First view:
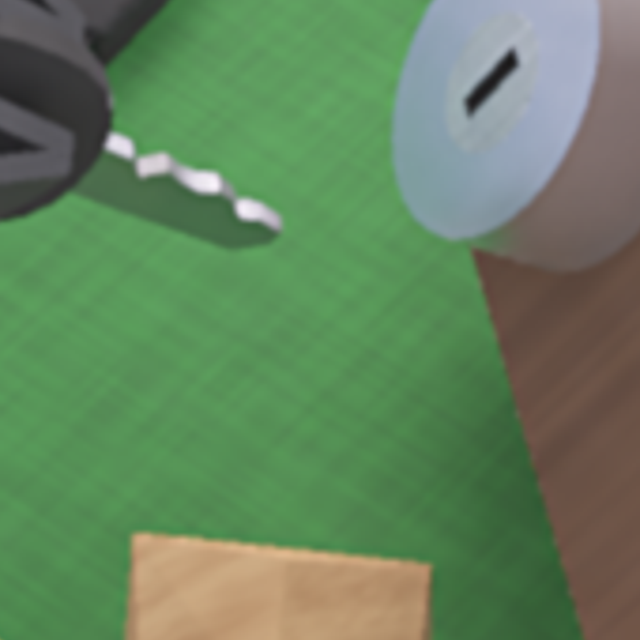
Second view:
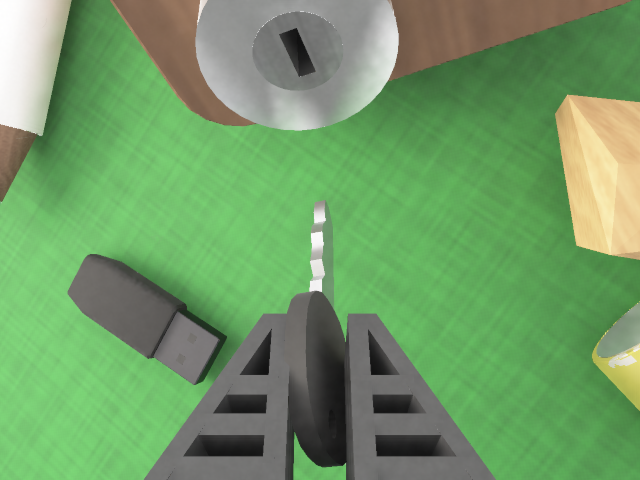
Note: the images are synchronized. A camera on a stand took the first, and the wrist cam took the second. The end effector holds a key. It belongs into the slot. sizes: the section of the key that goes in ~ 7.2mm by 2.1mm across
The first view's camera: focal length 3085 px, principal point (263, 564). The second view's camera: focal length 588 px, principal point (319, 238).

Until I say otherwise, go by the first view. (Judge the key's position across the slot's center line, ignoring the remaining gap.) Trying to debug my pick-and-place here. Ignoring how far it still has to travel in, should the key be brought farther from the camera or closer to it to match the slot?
Closer
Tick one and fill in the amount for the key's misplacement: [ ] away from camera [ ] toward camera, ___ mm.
Away from camera, 25.8 mm
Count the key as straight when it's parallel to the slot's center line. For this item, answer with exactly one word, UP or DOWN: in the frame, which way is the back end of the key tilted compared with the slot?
UP
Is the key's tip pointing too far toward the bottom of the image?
Yes
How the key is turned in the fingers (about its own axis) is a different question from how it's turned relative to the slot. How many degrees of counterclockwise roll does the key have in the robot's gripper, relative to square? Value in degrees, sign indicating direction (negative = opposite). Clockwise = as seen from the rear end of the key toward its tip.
18
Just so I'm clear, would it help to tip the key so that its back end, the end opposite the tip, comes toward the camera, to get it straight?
Yes
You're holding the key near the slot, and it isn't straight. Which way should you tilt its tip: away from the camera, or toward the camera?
away
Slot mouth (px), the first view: (491, 82)
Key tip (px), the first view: (274, 230)
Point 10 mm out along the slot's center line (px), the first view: (405, 51)
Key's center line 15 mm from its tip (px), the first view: (147, 183)
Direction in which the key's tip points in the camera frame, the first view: [0.82, 0.24, 0.52]
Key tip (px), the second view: (321, 204)
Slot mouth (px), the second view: (298, 53)
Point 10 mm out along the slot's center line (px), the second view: (300, 97)
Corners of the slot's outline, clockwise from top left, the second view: (278, 34), (296, 27), (316, 71), (299, 77)
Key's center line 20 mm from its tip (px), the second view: (322, 296)
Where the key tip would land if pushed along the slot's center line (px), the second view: (321, 201)
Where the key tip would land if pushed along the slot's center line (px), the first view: (281, 232)
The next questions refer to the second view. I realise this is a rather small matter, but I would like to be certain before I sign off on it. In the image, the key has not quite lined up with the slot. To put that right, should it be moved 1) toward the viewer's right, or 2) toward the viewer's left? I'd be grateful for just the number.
2
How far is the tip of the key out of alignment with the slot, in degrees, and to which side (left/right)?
3 degrees, right
